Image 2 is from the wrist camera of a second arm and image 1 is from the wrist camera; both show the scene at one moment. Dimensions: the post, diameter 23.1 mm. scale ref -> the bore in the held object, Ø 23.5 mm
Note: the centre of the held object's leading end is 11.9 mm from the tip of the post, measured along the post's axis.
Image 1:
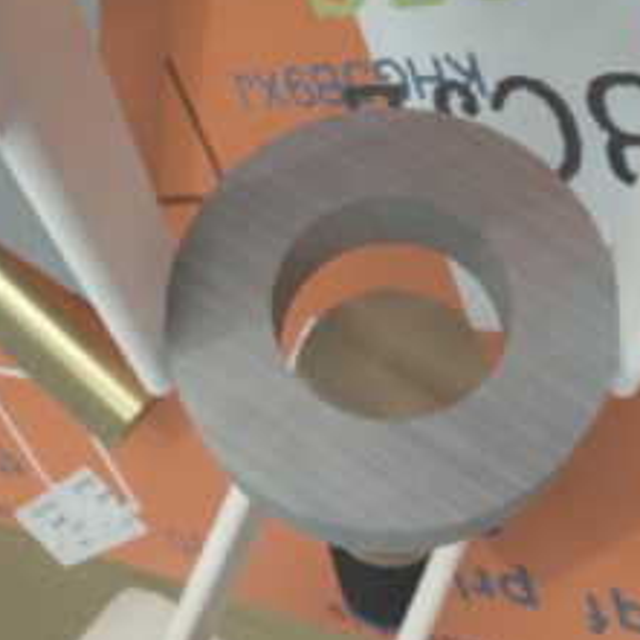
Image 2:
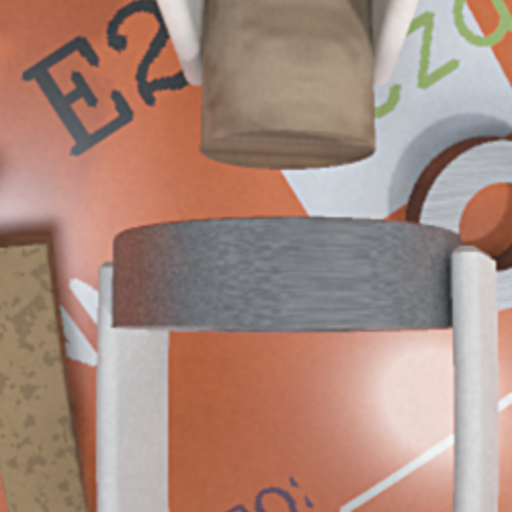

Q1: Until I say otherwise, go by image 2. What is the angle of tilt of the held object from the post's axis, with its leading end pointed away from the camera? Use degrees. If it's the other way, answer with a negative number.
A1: 0

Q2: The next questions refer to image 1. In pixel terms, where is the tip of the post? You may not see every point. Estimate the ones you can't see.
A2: (391, 380)

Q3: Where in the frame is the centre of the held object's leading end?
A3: (392, 344)

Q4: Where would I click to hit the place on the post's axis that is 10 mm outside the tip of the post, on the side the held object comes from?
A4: (391, 350)

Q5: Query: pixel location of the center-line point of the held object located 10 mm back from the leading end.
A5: (392, 309)

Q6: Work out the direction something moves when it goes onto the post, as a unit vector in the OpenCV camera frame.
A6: [0.01, 0.24, 0.97]

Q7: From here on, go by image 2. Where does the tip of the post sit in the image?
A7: (287, 151)

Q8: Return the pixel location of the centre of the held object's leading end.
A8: (287, 242)

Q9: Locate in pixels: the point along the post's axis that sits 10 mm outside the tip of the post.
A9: (287, 227)

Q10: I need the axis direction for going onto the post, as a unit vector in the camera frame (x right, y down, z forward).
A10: [0.00, -0.98, 0.20]

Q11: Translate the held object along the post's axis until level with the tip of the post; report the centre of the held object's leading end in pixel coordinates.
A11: (287, 151)

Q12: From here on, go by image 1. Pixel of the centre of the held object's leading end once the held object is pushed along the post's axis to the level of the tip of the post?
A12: (392, 380)
